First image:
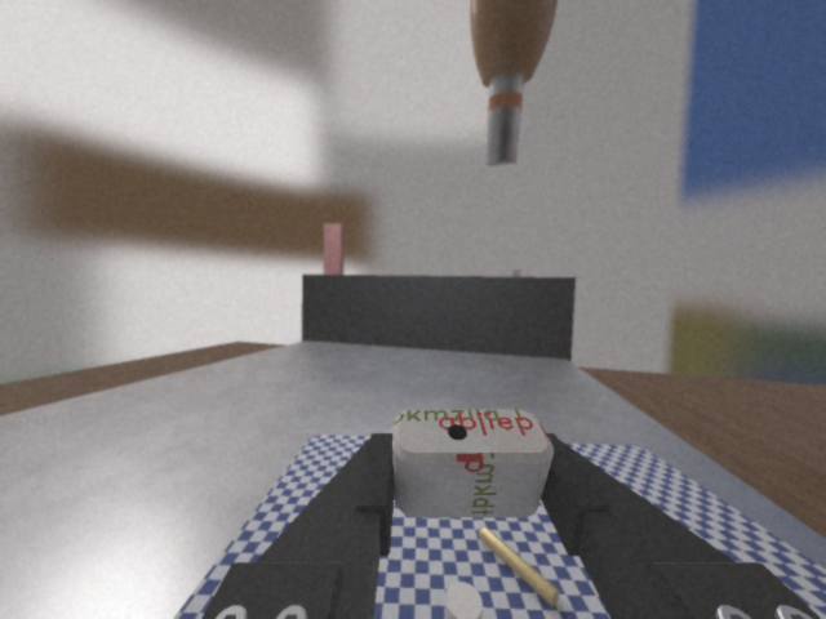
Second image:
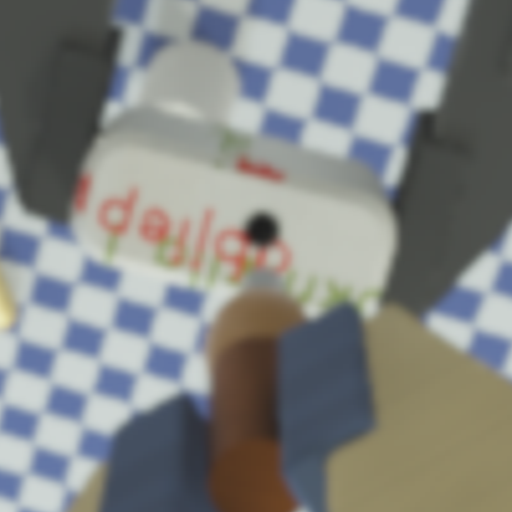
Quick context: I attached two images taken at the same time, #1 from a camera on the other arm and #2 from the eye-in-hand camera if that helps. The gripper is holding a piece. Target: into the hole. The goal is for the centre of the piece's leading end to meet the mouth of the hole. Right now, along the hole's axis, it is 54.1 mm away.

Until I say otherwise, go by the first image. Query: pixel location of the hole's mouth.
(457, 432)
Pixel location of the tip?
(500, 163)
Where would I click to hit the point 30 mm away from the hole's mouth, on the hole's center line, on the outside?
(467, 312)
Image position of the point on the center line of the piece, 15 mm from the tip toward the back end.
(512, 6)
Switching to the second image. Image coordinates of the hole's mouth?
(262, 230)
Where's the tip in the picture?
(263, 287)
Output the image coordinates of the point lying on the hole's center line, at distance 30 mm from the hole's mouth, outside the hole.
(256, 301)
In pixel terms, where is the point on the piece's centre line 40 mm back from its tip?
(258, 483)
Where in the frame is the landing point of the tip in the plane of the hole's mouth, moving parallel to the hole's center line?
(272, 162)
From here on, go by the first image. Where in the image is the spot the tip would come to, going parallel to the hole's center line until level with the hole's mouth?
(467, 462)
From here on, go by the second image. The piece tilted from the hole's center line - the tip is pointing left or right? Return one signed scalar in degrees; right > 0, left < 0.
-1
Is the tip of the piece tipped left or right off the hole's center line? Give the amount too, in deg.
left, 1°
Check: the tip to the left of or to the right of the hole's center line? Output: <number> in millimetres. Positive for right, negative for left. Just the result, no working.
1.2
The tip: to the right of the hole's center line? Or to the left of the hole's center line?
right
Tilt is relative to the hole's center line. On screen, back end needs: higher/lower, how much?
Higher, 3°
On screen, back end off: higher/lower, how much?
Lower, 3°
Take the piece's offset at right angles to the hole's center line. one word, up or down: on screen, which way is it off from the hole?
up
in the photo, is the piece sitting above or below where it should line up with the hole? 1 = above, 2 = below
1
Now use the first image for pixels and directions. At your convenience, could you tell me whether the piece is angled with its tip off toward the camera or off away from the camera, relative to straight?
Toward
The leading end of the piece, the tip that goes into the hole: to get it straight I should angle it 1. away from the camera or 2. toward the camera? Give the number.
1
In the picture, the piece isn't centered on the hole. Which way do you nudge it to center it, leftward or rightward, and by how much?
Leftward, 2.6 mm
